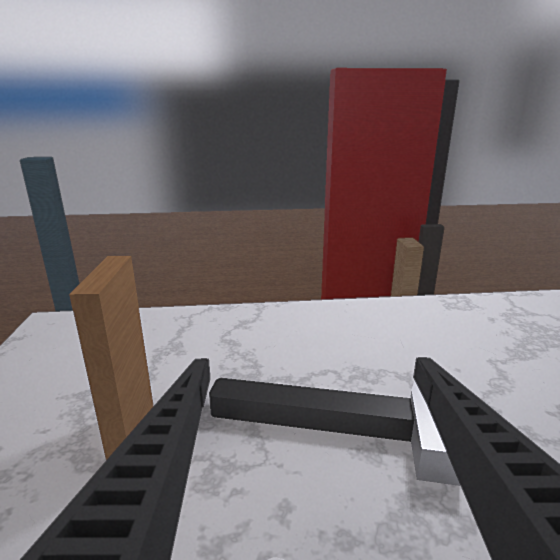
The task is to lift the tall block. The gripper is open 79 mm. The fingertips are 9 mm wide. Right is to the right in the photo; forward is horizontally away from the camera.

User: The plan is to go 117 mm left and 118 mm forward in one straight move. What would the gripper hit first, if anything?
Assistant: The tall block
